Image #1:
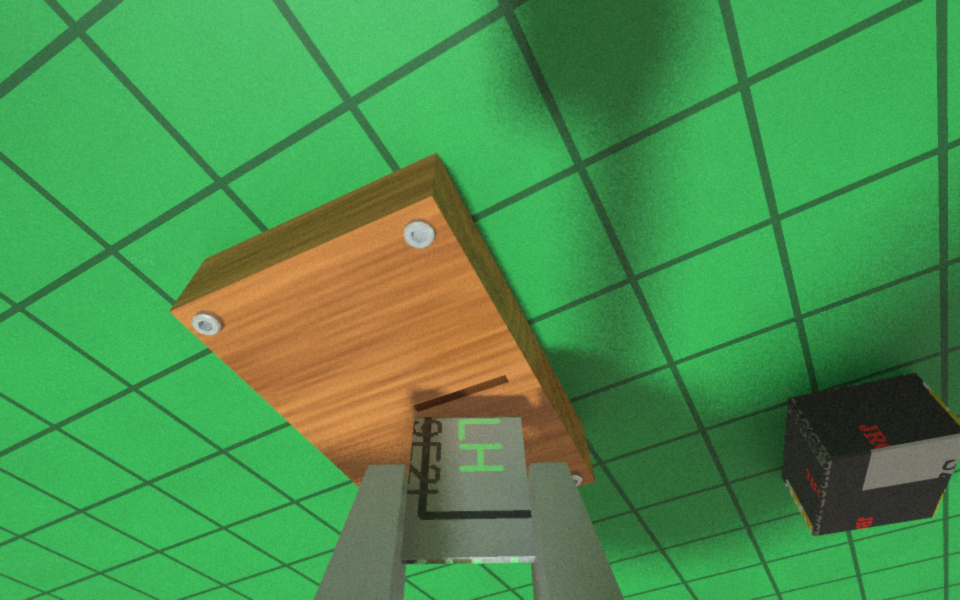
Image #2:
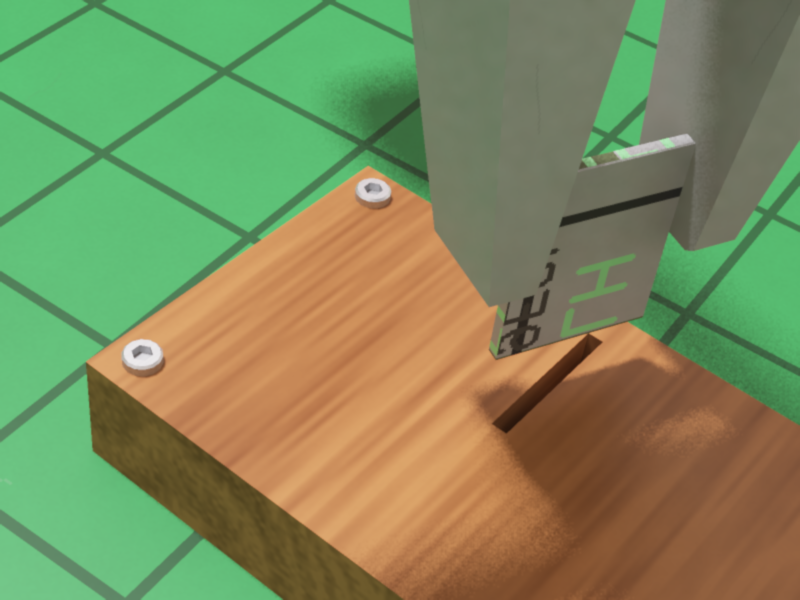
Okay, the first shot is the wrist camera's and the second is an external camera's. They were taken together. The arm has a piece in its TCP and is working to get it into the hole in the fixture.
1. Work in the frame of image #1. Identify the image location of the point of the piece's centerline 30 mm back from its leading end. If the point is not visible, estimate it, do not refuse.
[468, 550]
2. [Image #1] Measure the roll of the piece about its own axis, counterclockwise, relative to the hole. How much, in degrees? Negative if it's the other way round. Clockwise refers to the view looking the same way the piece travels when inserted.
-25
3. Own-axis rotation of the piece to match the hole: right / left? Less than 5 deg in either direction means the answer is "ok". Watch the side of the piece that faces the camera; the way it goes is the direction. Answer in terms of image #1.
Left
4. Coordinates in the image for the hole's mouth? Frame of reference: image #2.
[549, 381]
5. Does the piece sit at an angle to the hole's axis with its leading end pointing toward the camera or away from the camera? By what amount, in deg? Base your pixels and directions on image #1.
0 deg
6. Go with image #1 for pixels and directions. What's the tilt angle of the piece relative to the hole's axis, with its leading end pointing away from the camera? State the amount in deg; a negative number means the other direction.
0
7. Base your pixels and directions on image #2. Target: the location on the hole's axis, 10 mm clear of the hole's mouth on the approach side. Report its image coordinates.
[561, 333]
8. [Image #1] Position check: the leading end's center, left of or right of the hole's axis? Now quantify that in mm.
Right, 1.7 mm
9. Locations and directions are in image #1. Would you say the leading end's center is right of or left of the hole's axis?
Right
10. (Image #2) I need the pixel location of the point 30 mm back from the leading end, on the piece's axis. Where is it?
[609, 168]
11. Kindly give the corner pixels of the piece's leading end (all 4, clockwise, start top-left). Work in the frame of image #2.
[488, 350], [634, 308], [642, 318], [495, 361]
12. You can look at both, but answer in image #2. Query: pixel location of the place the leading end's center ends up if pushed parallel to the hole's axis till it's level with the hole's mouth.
[556, 374]
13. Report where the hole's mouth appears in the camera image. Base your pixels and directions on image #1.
[460, 394]
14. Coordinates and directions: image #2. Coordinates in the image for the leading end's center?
[566, 334]
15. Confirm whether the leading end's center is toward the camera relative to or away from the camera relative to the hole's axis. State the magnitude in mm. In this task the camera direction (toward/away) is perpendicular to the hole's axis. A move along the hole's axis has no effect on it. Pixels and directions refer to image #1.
Toward, 0.9 mm
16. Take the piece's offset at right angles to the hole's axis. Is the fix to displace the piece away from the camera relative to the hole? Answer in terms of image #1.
Yes
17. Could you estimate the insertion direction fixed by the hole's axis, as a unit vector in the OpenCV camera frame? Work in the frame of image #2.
[-0.10, 0.71, 0.70]
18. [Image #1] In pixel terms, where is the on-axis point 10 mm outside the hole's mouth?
[459, 427]
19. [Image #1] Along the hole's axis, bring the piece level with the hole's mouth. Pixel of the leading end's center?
[467, 391]
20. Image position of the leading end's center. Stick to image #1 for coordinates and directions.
[467, 419]
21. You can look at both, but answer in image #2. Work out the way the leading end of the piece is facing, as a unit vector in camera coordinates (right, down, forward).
[-0.10, 0.71, 0.70]
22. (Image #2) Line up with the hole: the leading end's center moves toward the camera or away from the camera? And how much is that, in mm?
Toward, 1.8 mm
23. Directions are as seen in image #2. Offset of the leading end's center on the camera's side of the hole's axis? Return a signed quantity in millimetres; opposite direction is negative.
-1.8
